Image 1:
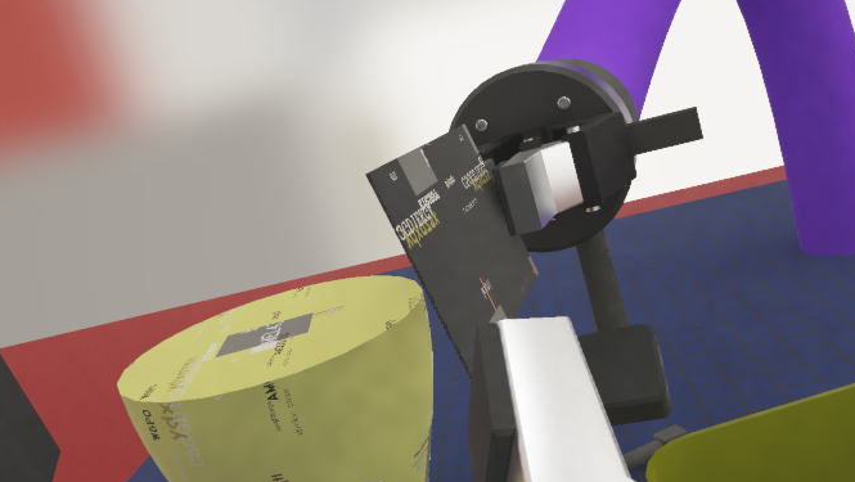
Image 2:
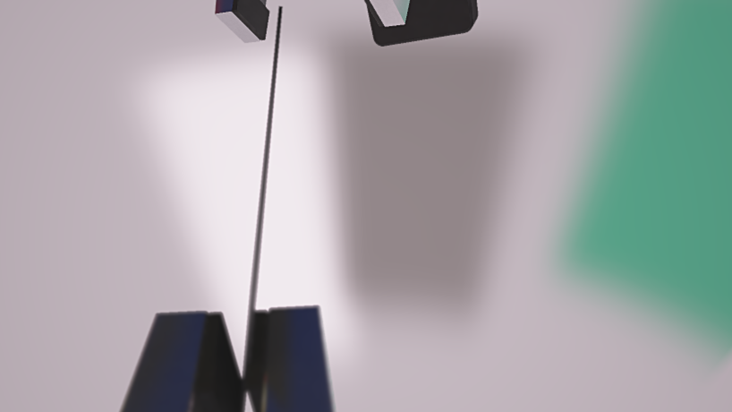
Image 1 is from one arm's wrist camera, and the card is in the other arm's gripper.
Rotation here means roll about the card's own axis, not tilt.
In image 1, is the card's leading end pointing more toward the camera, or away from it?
Toward
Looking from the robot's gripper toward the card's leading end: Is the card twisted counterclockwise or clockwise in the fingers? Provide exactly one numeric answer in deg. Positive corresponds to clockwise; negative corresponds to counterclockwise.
11
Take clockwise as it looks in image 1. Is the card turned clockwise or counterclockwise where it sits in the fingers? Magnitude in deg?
Counterclockwise, 11°
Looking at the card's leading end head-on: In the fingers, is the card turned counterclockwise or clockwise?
Counterclockwise
